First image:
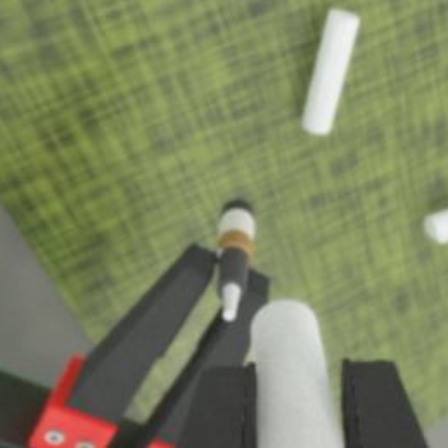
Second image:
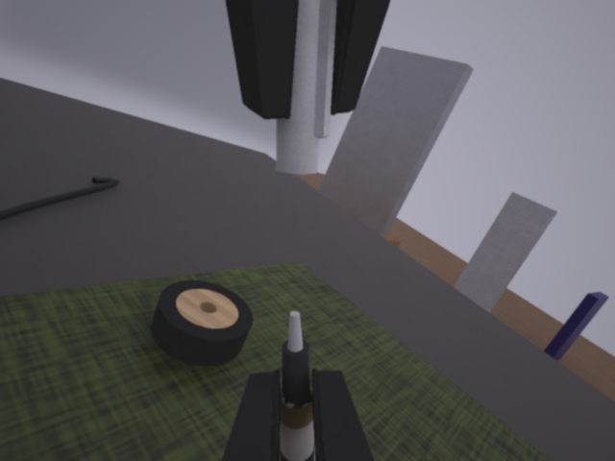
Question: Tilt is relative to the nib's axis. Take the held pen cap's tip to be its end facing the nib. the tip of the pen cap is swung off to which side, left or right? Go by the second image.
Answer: left
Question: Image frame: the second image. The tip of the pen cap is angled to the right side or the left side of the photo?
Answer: It is angled to the left side.
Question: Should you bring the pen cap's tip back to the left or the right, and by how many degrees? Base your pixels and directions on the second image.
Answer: The right, 2°
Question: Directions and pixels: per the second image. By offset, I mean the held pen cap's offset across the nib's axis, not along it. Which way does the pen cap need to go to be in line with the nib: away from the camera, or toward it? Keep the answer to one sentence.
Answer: It needs to go toward the camera.
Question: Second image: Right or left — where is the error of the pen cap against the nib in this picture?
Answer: Right
